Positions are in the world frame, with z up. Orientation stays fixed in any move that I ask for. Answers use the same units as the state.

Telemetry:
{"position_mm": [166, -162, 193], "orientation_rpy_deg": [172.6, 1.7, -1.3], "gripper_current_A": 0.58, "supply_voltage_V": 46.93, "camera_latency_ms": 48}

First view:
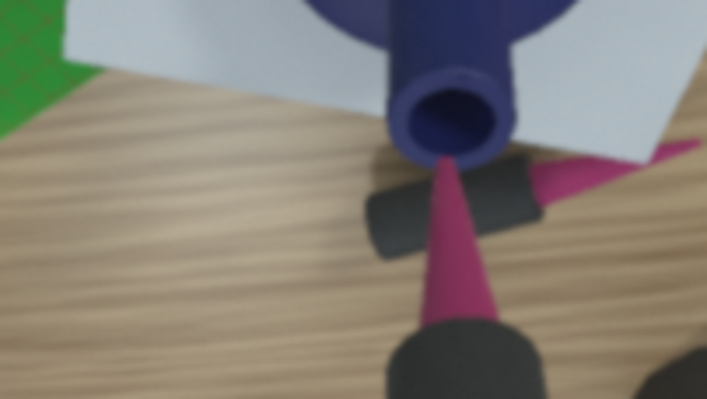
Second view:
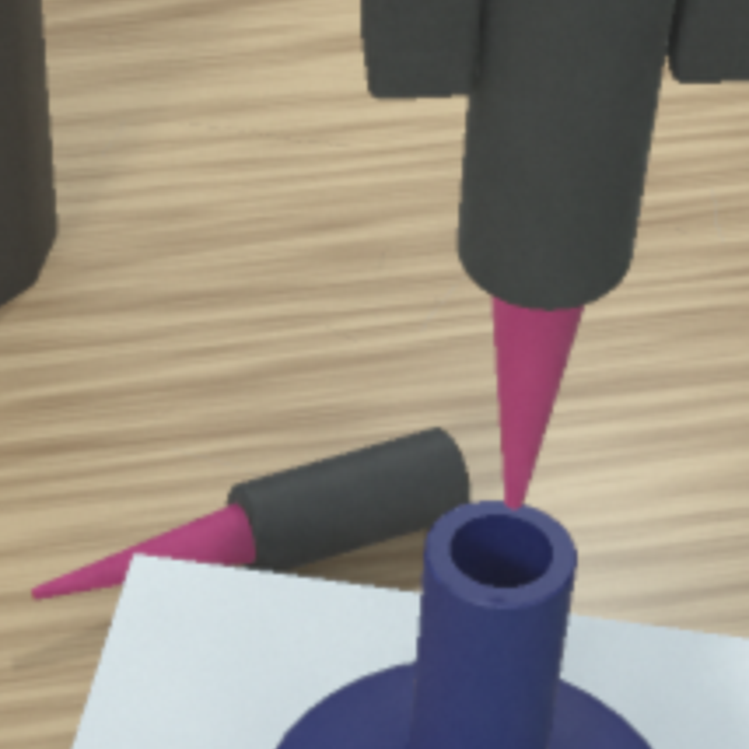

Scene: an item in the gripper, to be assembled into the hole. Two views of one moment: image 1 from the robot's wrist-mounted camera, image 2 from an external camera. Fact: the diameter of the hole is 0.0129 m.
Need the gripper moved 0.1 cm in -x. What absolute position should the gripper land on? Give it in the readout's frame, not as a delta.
[165, -162, 193]
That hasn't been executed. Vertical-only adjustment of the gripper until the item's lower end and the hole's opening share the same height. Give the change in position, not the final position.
[0, 0, -7]
